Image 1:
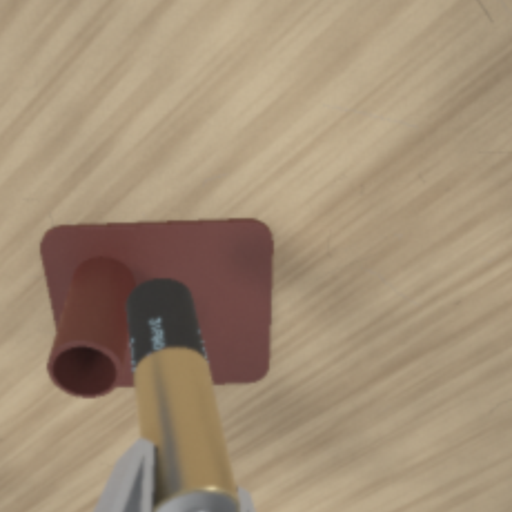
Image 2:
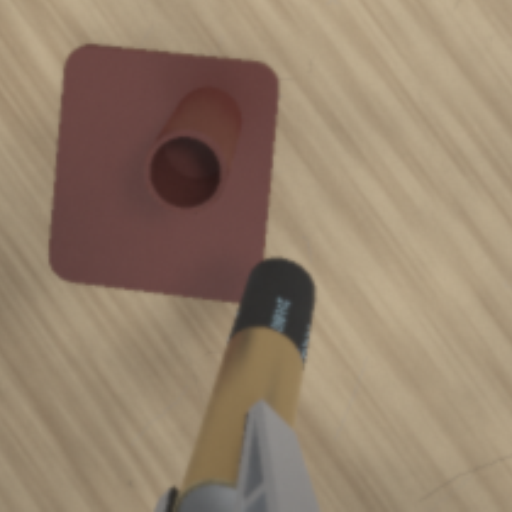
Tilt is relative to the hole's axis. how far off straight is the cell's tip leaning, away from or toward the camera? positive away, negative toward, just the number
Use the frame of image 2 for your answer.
-9°
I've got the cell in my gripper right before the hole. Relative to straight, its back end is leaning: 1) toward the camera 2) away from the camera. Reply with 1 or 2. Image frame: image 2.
2
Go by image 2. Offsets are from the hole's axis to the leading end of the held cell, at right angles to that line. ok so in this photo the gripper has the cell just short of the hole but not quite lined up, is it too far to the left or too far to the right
too far to the right
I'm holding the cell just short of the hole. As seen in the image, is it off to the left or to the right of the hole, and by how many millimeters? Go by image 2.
To the right, 25 mm
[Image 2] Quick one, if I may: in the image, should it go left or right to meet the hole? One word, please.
left
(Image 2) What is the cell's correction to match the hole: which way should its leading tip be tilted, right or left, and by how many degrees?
Left, 6 degrees
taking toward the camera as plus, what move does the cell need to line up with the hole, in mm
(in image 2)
+17 mm
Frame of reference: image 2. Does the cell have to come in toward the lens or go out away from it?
in
